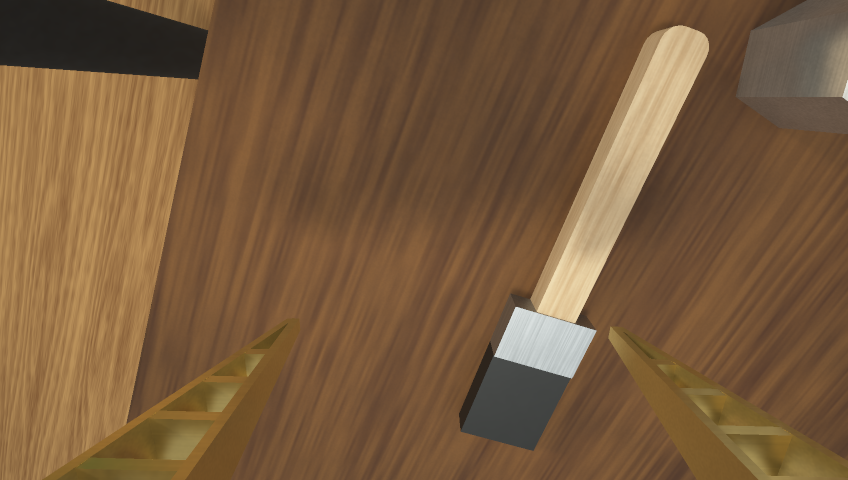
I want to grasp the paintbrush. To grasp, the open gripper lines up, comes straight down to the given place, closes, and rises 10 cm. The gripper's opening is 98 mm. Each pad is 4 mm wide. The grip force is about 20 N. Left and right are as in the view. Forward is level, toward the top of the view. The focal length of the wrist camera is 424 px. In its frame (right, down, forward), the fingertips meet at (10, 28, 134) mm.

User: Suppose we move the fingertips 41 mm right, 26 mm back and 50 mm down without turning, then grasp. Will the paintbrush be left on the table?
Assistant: No

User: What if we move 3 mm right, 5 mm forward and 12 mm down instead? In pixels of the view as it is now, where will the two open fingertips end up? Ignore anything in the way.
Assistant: (318, 294) and (606, 301)

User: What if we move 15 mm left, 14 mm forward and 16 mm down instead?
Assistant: (265, 264) and (551, 271)

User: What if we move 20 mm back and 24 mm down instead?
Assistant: (322, 339) and (577, 346)

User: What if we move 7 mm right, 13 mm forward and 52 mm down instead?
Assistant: (349, 234) and (581, 240)
